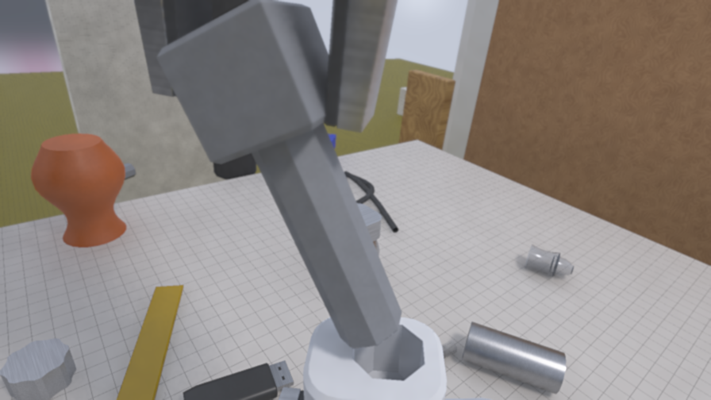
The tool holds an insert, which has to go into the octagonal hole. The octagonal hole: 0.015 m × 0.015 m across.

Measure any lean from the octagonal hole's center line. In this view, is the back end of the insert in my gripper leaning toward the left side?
Yes
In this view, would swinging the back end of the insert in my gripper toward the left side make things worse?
Yes
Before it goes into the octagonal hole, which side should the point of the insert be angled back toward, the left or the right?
It should be angled back toward the left.
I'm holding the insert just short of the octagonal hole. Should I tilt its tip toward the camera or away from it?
Away from the camera.
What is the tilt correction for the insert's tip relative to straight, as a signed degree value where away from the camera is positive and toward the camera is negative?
+7°
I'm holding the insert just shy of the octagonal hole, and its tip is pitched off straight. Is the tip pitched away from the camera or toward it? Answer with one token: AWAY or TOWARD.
TOWARD
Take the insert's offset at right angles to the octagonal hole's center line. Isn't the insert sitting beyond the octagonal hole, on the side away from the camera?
Yes
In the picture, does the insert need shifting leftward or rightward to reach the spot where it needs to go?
It needs shifting rightward.
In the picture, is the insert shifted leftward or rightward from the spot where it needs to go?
It's shifted leftward.
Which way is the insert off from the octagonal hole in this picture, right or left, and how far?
Left, 3.8 mm
